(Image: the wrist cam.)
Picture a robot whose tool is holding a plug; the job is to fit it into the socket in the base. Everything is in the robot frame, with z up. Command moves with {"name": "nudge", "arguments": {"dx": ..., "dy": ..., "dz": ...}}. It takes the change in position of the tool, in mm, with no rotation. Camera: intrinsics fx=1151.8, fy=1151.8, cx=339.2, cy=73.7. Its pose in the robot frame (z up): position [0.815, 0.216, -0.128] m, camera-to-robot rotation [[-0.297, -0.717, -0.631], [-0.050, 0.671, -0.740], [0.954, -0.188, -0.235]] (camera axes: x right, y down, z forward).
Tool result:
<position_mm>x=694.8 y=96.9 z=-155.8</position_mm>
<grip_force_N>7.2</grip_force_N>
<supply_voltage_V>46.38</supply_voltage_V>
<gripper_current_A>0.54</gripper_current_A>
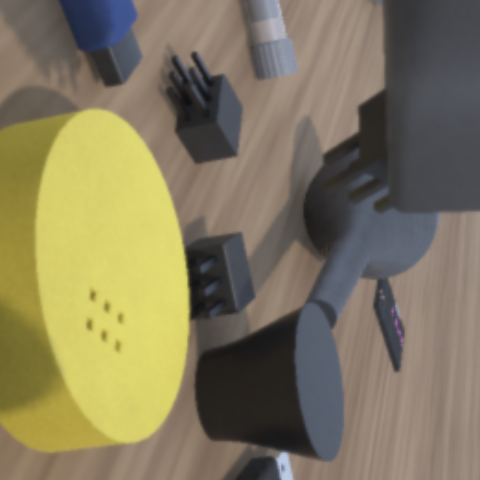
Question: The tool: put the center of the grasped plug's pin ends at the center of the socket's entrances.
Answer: {"name": "nudge", "arguments": {"dx": -13.8, "dy": 8.0, "dz": -46.8}}
